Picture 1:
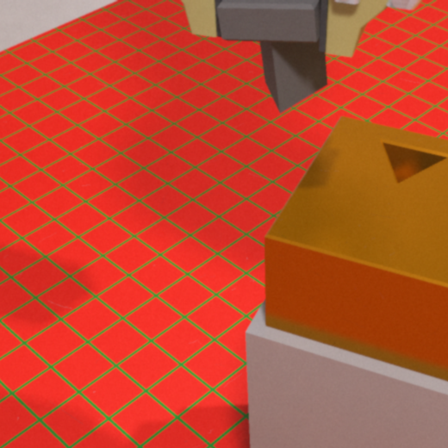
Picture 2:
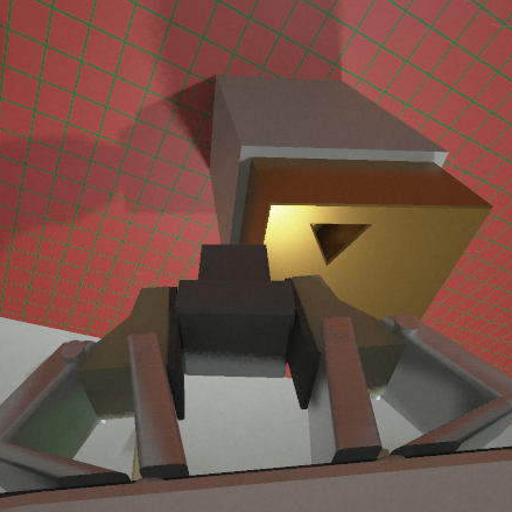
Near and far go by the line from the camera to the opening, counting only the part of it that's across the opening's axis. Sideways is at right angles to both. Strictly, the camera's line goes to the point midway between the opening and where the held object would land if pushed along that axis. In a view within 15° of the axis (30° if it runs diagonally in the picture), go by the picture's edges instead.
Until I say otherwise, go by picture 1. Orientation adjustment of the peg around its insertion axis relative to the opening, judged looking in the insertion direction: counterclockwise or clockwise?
clockwise
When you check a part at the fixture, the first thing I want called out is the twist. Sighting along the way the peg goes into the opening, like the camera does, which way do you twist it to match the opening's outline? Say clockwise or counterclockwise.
clockwise
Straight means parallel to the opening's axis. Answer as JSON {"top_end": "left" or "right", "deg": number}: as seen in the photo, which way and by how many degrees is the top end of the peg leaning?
{"top_end": "left", "deg": 7}
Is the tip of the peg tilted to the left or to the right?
The tip is tilted to the right.
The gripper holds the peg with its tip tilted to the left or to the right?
The tip is tilted to the right.
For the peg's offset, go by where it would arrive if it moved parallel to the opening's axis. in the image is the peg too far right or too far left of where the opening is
too far left
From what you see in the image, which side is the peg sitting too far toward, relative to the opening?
The left
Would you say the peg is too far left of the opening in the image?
Yes
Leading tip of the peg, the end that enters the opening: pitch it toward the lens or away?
Away
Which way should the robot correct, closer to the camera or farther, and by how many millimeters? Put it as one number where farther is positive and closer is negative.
-12.6 mm
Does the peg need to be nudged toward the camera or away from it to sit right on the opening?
Toward it
